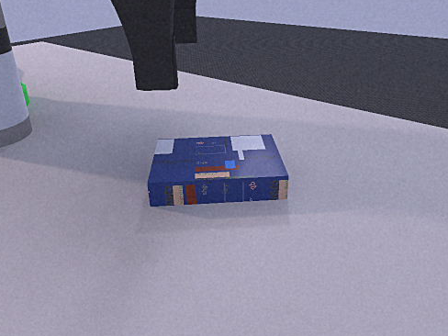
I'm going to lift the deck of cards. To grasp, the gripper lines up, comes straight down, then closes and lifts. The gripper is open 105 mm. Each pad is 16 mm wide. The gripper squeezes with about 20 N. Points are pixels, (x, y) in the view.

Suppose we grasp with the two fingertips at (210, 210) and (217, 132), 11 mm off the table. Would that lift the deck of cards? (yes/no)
yes
